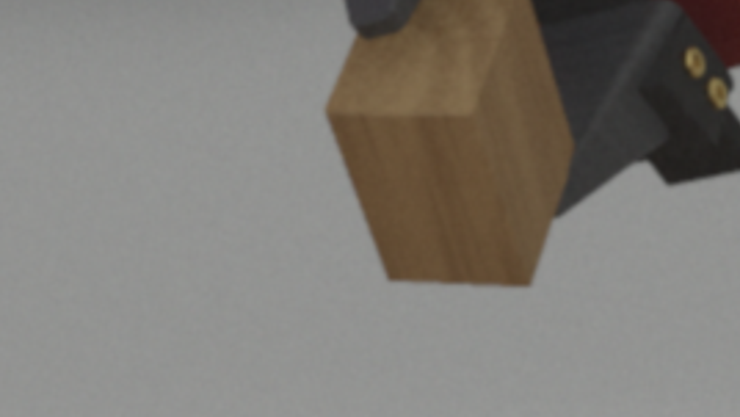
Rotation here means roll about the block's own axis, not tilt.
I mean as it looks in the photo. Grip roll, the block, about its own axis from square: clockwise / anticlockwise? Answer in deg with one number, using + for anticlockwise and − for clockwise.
-18

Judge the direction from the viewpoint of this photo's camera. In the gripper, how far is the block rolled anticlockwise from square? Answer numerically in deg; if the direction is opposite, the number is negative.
-18

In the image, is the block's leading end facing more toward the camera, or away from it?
Toward

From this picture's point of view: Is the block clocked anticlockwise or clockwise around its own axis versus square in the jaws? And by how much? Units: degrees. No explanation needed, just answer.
Clockwise, 18°
